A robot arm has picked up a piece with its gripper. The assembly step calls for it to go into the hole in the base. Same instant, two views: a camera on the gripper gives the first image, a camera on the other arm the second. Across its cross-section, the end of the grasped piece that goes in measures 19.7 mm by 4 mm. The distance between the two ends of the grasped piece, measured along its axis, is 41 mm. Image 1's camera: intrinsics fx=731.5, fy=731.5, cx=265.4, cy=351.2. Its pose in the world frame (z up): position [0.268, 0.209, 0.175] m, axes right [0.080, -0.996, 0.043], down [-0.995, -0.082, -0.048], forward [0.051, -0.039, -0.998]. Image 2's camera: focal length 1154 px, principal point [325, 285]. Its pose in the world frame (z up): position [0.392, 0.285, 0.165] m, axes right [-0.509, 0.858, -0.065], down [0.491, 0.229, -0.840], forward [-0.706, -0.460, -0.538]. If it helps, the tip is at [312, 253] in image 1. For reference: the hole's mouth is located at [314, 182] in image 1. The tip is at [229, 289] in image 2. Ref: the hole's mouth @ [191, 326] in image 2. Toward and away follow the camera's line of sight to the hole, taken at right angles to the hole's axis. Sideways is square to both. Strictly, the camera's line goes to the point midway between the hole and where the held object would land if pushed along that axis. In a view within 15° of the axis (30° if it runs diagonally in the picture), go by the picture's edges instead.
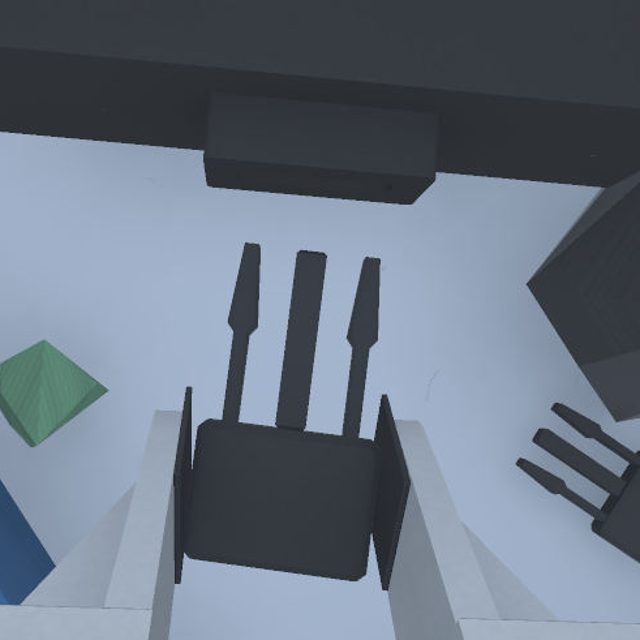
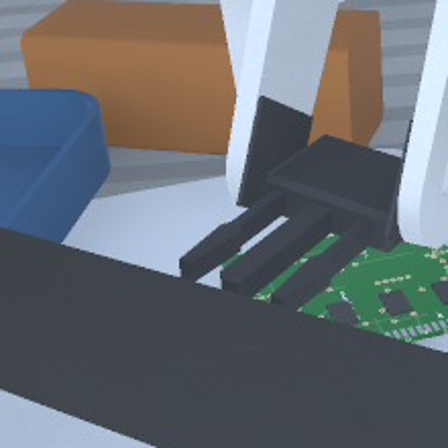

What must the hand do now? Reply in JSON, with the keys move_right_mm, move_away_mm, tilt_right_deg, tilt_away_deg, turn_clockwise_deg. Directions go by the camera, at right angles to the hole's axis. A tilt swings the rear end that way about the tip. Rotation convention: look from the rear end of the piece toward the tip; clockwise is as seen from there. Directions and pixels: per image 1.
{"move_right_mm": -0.3, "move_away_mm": 0.1, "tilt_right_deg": 3, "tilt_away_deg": 0, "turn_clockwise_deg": 5}
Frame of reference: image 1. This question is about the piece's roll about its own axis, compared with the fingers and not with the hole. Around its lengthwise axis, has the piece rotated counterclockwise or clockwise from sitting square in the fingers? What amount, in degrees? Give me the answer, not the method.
5° counterclockwise
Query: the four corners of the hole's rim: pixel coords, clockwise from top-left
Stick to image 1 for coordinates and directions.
[238, 170], [394, 184], [387, 194], [238, 181]
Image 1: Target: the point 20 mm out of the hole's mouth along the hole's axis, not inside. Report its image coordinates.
[303, 332]
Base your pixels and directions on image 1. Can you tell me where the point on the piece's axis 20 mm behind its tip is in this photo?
[293, 403]
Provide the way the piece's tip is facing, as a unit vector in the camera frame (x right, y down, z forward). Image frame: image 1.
[0.13, -0.99, 0.05]
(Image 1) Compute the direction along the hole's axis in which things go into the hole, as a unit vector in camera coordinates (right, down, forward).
[0.08, -1.00, 0.05]
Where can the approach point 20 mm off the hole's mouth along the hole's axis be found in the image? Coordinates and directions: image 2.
[273, 255]
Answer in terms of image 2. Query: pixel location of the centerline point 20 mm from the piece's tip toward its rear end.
[310, 225]
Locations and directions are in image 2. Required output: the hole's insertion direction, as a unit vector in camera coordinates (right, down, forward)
[-0.51, 0.49, -0.71]
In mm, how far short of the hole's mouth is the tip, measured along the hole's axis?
9 mm
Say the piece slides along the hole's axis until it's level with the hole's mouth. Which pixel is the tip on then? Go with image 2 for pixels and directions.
[189, 325]
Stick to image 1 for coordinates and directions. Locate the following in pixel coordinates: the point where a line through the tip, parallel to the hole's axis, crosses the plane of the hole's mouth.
[317, 182]
